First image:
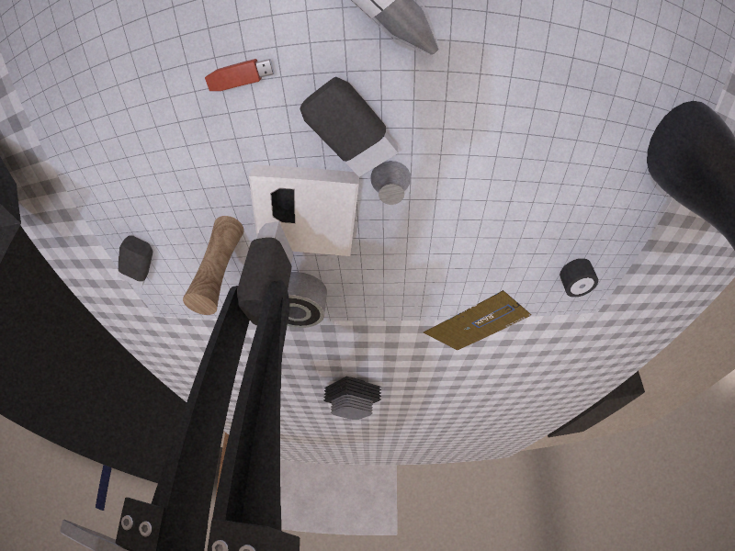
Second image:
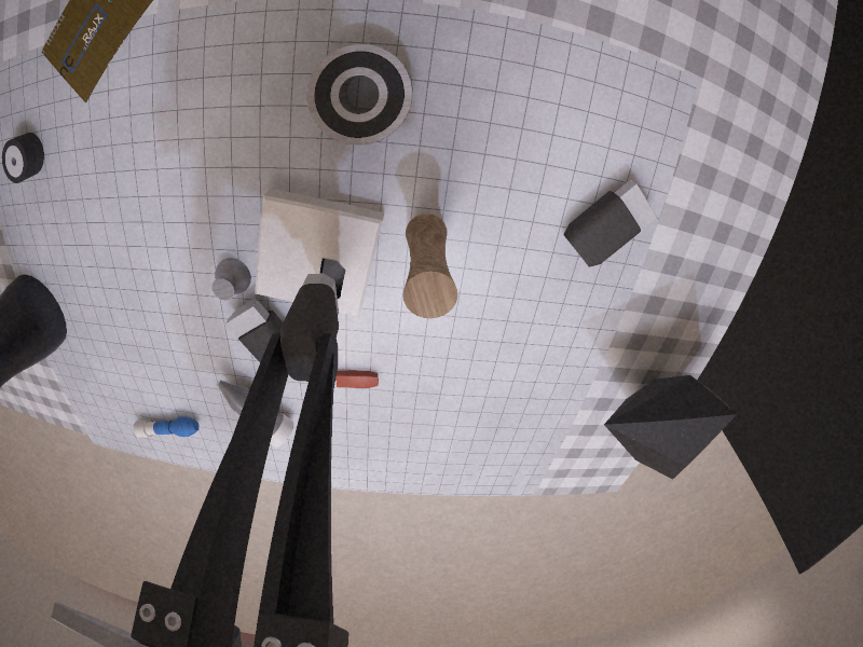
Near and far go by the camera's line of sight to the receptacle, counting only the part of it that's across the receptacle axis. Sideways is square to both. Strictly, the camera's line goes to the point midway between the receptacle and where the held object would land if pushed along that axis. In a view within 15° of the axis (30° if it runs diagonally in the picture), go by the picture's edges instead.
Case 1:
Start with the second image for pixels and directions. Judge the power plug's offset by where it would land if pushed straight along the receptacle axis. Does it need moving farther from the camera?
Yes.
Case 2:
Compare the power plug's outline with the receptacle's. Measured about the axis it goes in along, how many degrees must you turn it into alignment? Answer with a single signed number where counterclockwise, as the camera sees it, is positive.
-15.7 degrees
